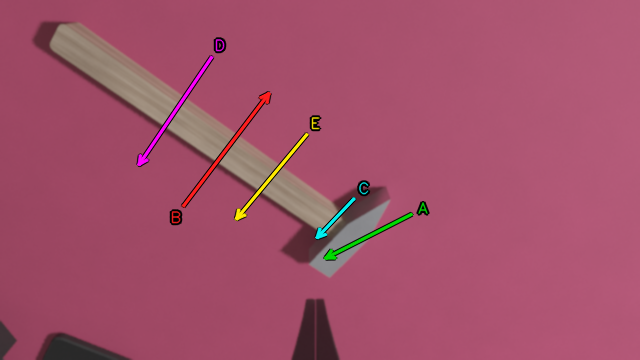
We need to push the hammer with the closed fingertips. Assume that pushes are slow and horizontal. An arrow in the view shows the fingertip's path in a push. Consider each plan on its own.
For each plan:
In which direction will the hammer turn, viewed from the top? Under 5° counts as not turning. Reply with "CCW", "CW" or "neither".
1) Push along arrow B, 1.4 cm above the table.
CW
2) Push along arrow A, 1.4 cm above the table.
CW
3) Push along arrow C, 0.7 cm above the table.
CW
